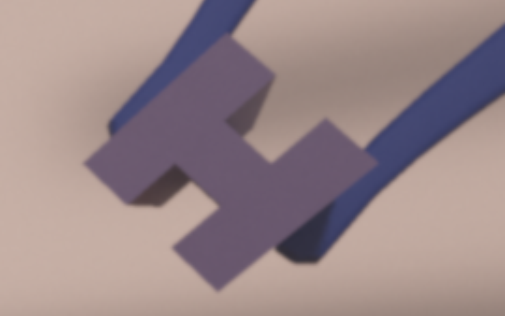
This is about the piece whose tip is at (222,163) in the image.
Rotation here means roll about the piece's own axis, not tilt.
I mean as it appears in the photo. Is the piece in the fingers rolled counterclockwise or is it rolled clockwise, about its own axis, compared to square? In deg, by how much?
clockwise, 9 degrees
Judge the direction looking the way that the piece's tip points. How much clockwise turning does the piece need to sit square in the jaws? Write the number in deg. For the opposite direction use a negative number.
9
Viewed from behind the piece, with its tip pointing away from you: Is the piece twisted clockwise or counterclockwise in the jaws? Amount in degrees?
counterclockwise, 9 degrees
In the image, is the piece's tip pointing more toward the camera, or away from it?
toward
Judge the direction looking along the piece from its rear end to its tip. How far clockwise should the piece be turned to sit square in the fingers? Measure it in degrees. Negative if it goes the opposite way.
9
